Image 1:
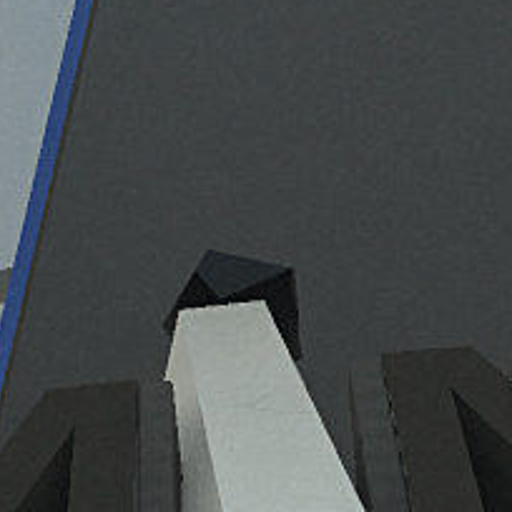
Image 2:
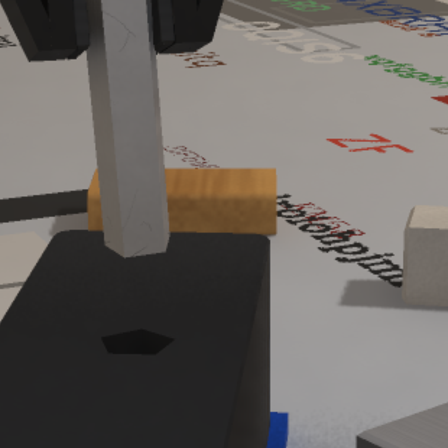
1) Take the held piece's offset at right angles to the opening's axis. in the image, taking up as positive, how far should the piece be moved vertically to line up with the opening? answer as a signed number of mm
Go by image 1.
-0.8 mm
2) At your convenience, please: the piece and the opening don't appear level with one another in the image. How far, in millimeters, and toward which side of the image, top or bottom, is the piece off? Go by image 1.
Toward the top, 0.8 mm
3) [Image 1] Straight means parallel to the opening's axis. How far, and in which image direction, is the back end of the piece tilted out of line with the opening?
3° to the right
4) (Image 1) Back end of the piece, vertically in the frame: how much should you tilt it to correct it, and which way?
5°, down
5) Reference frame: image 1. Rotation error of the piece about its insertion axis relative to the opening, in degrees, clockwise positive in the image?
-19
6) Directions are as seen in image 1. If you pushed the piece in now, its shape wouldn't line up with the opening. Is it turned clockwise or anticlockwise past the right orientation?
It's turned anticlockwise past it.
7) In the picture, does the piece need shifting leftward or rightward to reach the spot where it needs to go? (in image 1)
It needs shifting rightward.
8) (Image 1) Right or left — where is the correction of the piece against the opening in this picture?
Right
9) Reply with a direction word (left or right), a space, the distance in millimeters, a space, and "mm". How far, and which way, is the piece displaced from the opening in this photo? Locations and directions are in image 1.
left 0.7 mm
